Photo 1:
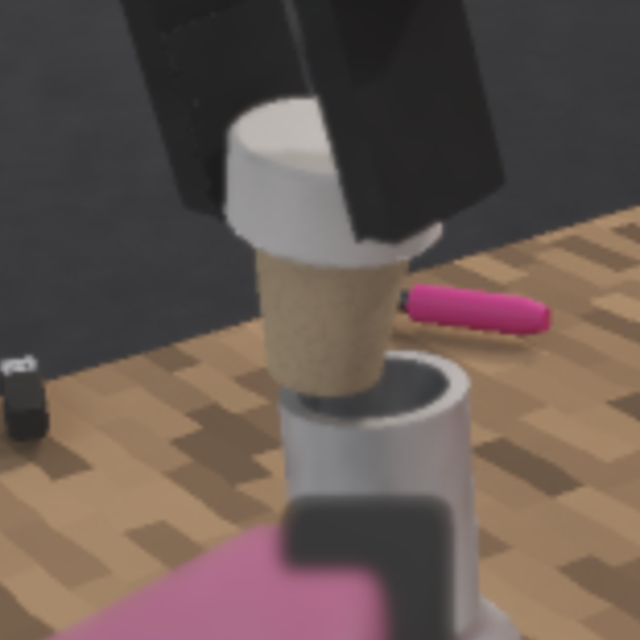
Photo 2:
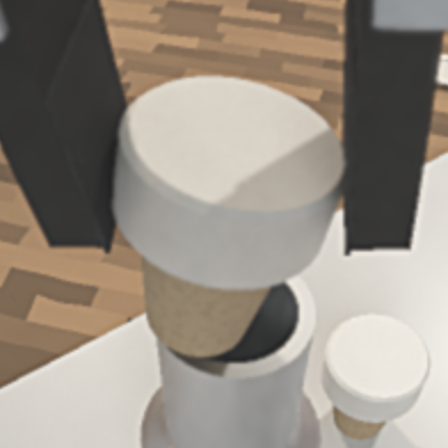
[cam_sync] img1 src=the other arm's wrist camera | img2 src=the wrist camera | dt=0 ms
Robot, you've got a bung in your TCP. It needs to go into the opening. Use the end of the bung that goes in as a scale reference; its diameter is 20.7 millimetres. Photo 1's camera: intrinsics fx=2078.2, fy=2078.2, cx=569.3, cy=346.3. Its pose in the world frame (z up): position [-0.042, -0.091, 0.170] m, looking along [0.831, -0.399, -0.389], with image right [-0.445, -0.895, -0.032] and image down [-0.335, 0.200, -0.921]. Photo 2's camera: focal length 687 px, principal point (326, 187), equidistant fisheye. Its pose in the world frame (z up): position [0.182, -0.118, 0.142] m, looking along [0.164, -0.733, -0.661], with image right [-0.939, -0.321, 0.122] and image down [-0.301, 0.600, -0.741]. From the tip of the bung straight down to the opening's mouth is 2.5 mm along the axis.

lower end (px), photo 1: (324, 368)
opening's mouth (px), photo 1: (373, 387)
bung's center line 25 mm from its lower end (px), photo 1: (335, 204)
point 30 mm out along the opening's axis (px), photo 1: (358, 182)
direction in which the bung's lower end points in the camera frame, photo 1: [-0.11, 0.88, 0.45]
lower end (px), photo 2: (196, 315)
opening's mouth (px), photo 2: (234, 309)
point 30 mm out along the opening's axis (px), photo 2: (240, 168)
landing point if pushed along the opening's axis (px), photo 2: (196, 324)
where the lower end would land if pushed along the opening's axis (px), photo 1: (325, 384)
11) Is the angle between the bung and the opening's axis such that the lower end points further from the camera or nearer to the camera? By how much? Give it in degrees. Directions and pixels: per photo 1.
further, 5 deg
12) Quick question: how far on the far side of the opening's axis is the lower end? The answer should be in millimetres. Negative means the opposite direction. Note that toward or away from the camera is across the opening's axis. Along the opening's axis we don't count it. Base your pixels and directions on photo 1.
2.2
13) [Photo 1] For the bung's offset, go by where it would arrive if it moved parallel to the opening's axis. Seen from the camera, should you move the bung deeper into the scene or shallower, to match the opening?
Shallower
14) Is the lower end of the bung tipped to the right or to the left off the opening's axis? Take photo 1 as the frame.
left
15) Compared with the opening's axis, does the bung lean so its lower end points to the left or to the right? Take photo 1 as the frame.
left
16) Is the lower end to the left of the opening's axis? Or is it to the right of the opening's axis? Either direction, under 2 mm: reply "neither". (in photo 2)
left
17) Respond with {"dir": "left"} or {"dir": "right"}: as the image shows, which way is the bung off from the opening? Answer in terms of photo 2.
{"dir": "left"}
